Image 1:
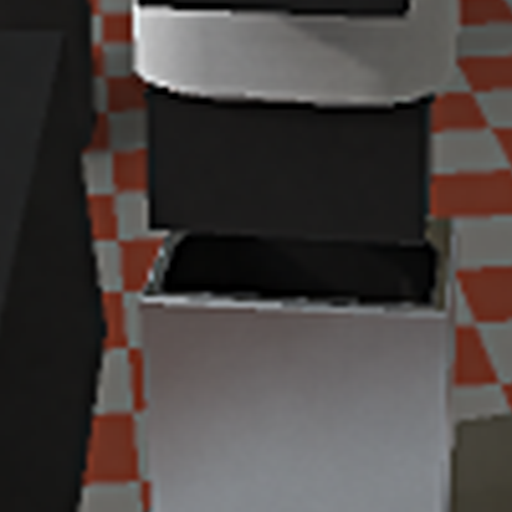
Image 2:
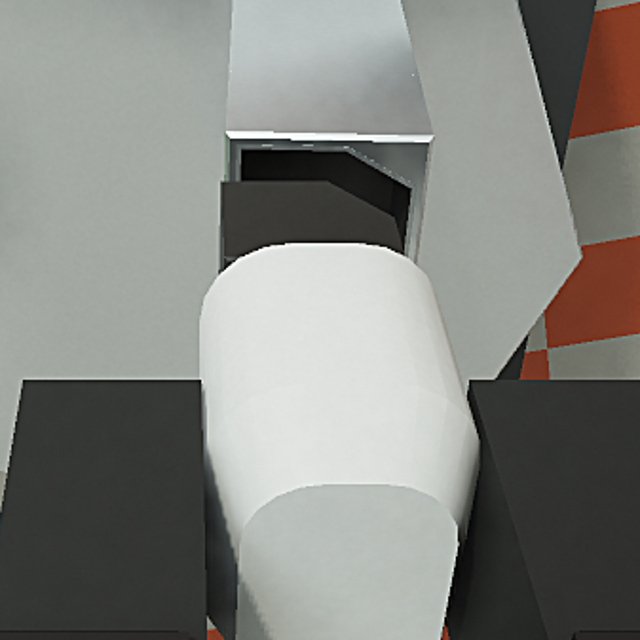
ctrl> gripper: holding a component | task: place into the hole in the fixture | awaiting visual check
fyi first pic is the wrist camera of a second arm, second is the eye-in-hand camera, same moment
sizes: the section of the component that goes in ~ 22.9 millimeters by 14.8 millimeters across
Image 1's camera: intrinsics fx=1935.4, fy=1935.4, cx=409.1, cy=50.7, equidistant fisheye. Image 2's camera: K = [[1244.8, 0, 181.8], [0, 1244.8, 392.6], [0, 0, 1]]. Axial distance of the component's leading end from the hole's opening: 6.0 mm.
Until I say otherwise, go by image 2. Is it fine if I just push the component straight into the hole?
No. Swing the component's back end 2.9° to the left, pivoting on its tip. Shift the component 1.8 mm to the right and 0.7 mm away from the viewer. Then guide it straight in.
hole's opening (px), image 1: (304, 255)
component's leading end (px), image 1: (296, 203)
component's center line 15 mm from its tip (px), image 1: (296, 37)
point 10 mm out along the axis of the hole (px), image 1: (303, 152)
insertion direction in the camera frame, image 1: [-0.01, 0.93, 0.37]
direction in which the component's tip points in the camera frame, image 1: [-0.03, 0.94, 0.33]
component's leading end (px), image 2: (301, 295)
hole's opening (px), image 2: (319, 264)
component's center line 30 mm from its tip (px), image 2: (334, 529)
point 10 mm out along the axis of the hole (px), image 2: (323, 325)
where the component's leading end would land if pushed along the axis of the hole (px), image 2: (299, 260)
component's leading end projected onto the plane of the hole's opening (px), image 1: (296, 265)
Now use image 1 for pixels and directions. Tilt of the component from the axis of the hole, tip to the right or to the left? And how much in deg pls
left, 0.8°
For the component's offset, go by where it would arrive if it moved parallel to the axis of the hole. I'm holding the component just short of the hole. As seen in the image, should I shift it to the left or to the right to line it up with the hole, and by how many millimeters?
To the right, 0.7 mm
